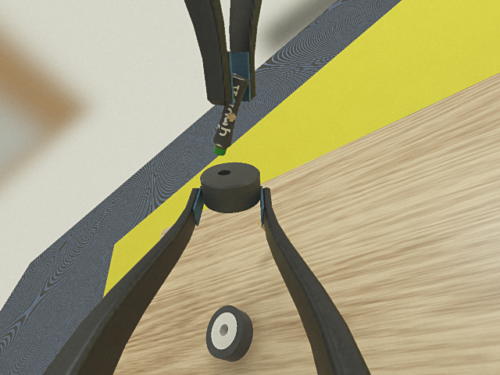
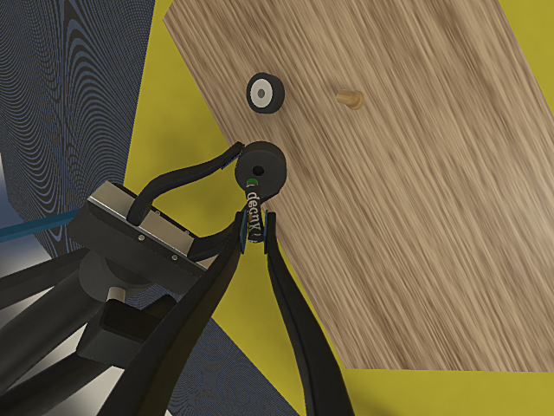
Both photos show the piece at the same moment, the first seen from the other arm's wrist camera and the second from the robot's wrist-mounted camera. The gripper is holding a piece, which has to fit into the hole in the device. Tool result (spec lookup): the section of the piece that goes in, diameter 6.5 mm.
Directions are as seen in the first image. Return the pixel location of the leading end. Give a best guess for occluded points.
[219, 152]

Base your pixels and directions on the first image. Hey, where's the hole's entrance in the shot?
[224, 172]

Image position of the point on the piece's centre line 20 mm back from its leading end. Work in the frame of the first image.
[228, 117]

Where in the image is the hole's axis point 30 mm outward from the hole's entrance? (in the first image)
[218, 118]

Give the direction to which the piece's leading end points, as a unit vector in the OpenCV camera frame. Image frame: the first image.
[-0.30, 0.78, 0.55]

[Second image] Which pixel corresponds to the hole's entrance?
[258, 171]

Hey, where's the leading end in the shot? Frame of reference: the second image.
[252, 181]

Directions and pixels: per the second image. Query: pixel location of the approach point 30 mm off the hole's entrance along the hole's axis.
[253, 196]

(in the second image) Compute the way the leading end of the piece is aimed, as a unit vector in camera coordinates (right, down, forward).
[-0.13, -0.81, 0.57]

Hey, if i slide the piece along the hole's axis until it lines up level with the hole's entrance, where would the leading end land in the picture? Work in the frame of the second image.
[253, 172]

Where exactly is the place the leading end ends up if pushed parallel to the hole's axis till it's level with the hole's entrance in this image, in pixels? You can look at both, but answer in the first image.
[221, 174]

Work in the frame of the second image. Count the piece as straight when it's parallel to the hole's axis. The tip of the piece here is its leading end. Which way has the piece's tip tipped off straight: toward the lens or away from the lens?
Toward the lens, by 18°.

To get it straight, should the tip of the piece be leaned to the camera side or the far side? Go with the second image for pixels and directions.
Lean it 18° to the far side.

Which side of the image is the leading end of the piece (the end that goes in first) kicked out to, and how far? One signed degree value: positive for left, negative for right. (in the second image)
12°

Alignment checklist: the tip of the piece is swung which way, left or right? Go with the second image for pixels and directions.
left

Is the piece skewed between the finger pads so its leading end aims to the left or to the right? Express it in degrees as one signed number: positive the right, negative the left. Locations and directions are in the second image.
-8

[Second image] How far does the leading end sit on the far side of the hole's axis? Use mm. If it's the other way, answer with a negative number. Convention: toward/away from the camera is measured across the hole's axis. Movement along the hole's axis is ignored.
1.3

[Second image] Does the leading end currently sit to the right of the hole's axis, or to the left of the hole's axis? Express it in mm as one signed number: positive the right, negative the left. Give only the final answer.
-2.5

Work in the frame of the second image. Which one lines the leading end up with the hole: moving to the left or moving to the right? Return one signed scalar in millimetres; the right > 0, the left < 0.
2.5

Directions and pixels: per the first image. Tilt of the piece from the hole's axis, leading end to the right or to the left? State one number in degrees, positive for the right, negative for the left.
-19

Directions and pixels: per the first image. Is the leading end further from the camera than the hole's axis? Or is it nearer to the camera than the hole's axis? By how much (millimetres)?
2.3 mm nearer
